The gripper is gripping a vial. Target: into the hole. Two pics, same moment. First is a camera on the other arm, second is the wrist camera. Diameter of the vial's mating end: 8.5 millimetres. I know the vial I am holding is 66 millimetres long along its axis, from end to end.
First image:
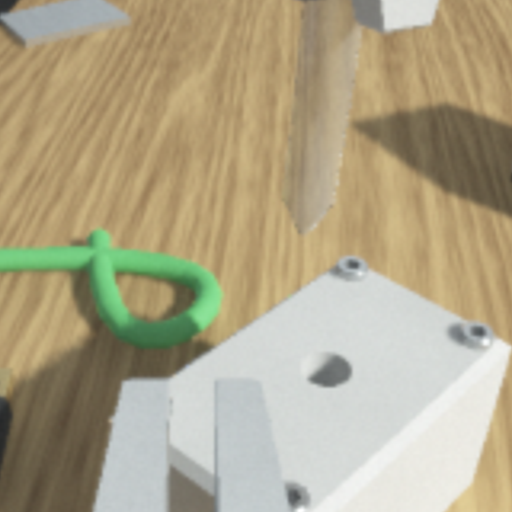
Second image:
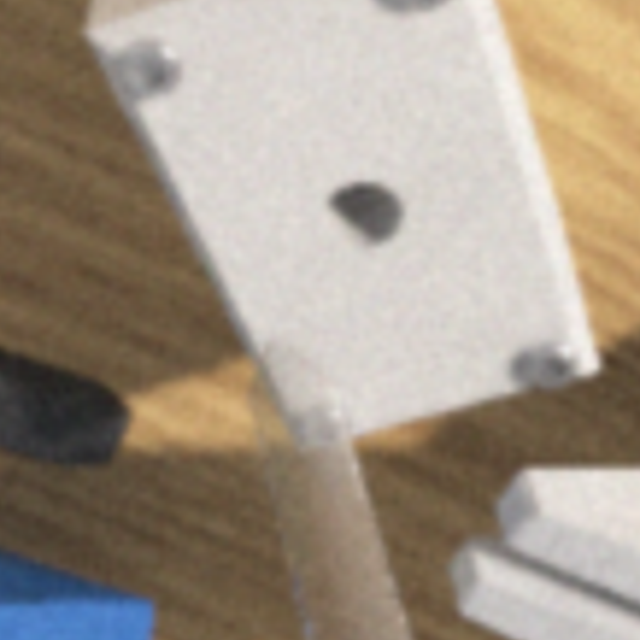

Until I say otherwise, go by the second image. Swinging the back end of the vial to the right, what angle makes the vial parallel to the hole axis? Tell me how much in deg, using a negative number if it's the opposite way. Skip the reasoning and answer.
-9.6
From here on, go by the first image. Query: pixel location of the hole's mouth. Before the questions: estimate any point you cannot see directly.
[326, 369]
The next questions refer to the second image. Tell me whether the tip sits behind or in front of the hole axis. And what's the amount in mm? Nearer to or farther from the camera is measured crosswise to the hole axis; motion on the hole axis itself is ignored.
0 mm
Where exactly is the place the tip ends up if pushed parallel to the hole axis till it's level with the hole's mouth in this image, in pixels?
[275, 219]
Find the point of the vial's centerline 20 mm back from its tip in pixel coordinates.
[314, 481]
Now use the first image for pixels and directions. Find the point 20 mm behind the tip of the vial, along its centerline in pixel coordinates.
[316, 136]
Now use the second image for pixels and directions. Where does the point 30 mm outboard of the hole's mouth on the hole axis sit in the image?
[377, 380]
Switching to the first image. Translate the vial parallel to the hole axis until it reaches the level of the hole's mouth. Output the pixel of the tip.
[296, 337]
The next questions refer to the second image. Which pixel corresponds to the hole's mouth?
[363, 215]
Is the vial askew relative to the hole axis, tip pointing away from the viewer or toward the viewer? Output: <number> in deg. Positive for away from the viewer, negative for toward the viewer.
-2.9
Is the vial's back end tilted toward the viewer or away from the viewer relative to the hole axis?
Away
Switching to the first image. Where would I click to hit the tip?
[303, 230]
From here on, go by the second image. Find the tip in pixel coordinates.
[276, 345]
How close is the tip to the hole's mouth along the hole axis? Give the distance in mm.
24 mm
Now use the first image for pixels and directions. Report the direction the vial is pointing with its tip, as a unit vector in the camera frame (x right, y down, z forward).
[-0.01, 0.55, 0.84]
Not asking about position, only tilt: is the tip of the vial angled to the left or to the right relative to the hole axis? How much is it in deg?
3.5 deg left
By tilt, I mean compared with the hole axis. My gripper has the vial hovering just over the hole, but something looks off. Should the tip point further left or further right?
Further right.
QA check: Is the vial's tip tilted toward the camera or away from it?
The tip is tilted 9.4° away from the camera.
